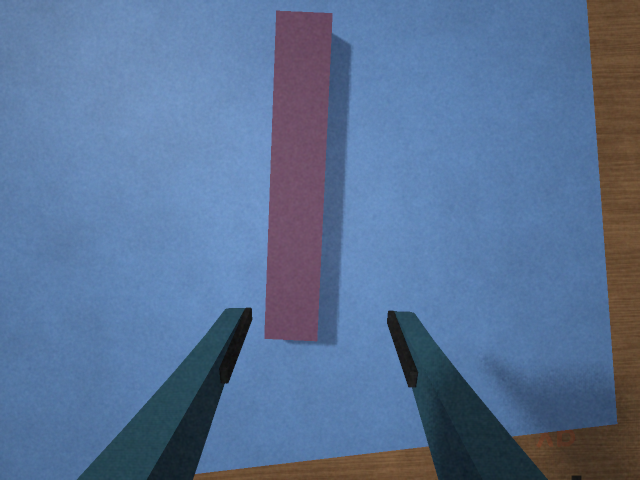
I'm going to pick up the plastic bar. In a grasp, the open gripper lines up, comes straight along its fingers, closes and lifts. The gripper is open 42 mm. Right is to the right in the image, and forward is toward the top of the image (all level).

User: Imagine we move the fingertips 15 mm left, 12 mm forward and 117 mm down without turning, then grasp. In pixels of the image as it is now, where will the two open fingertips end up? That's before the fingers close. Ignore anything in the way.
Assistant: (267, 245) and (330, 247)

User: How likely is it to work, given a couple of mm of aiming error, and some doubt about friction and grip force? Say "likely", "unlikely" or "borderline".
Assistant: borderline
